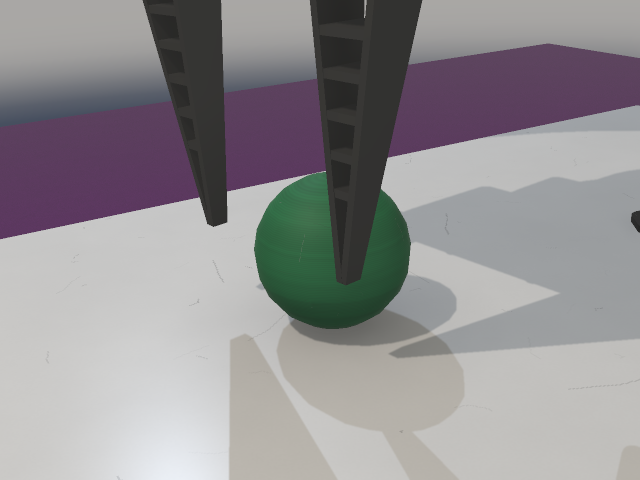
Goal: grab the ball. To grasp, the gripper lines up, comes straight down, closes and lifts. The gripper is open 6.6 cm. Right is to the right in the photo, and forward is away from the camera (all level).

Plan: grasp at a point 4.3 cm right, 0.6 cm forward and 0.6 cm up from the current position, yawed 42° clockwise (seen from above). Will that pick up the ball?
No
